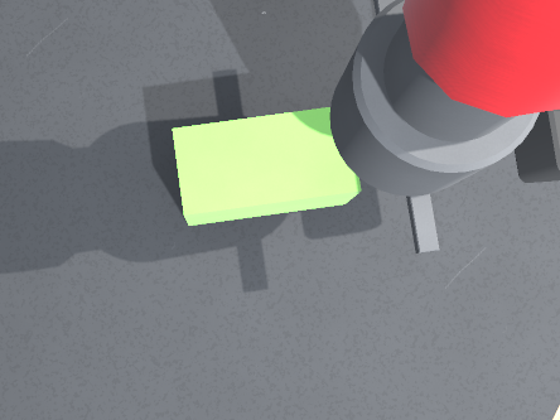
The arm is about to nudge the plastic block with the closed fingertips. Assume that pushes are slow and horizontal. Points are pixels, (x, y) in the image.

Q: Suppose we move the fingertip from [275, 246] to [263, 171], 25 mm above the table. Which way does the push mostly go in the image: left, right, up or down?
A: up

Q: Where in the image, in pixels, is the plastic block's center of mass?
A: [263, 168]

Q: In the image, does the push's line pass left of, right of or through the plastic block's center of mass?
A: Through it

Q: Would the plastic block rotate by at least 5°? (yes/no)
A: no
